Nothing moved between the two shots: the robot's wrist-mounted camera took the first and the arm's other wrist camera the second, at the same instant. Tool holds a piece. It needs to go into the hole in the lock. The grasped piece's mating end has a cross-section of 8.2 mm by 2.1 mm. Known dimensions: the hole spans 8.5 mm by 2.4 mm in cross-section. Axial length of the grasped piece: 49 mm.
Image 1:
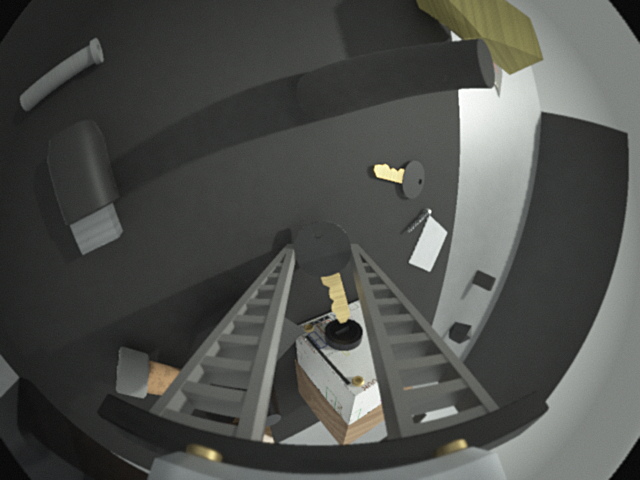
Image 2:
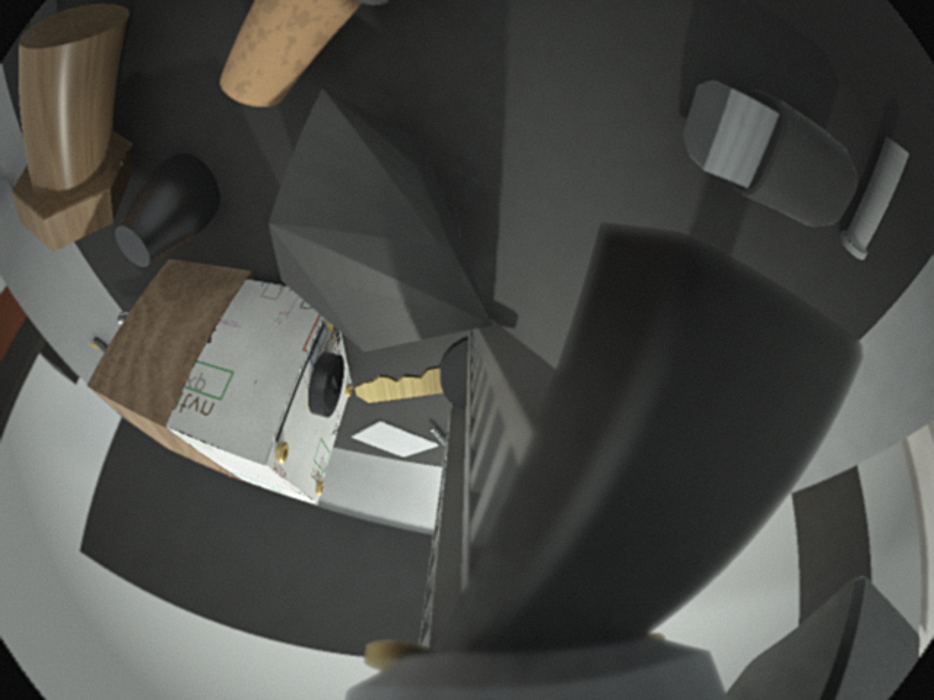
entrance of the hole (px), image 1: (343, 330)
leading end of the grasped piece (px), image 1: (343, 321)
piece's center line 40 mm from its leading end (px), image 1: (320, 241)
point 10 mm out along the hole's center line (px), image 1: (345, 315)
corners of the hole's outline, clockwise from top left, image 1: (335, 332), (349, 326), (352, 328), (338, 335)
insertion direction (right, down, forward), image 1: [0.00, 0.93, 0.38]
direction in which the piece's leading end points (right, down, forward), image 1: [0.27, 0.94, 0.19]
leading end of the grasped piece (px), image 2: (356, 390)
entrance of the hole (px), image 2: (334, 386)
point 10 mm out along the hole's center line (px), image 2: (366, 393)
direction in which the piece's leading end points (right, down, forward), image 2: [-0.98, 0.13, -0.15]
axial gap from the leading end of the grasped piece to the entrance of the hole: 7.0 mm
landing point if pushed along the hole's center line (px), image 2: (333, 384)
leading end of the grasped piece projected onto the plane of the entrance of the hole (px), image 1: (342, 331)
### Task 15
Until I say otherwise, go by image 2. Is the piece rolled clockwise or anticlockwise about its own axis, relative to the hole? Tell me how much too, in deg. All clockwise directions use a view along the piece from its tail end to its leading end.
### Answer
clockwise, 32.5°
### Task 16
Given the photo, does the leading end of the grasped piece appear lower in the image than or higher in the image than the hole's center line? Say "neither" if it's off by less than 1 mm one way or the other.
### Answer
neither
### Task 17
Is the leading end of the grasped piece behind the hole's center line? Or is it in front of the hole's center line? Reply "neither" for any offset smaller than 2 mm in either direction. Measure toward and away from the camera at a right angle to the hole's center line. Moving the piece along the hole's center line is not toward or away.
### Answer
neither
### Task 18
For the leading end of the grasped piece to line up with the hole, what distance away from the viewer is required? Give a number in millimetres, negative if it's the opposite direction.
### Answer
+0.9
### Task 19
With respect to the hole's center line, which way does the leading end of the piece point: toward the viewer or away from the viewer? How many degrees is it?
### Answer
toward, 0.8°
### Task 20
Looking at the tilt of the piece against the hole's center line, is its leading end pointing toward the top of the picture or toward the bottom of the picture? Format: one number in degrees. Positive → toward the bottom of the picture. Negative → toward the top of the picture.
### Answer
+19.2
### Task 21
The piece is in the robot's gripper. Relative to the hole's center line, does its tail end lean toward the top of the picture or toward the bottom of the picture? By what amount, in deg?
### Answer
up, 19.2°
